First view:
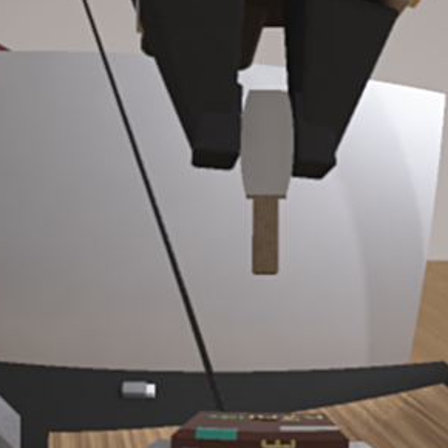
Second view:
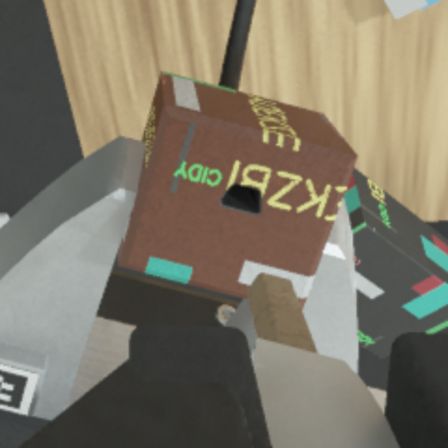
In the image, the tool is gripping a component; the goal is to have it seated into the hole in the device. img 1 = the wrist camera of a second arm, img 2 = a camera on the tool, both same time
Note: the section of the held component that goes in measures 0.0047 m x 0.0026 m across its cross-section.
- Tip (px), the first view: (265, 274)
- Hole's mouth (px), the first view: (263, 419)
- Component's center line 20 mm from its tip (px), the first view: (266, 167)
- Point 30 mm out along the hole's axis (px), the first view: (265, 247)
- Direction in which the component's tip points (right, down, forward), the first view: [-0.01, 0.97, -0.25]
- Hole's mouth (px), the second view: (243, 198)
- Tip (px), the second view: (271, 286)
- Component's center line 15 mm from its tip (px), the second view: (297, 367)
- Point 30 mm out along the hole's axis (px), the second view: (278, 308)
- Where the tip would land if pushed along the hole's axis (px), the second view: (243, 198)
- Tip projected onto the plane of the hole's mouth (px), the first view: (263, 419)
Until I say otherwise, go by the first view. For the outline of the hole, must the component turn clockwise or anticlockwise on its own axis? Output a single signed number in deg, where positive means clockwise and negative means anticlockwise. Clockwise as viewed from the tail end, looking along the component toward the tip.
0
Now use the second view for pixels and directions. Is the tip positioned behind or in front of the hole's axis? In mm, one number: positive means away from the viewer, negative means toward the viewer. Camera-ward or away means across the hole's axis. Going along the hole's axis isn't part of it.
0.0
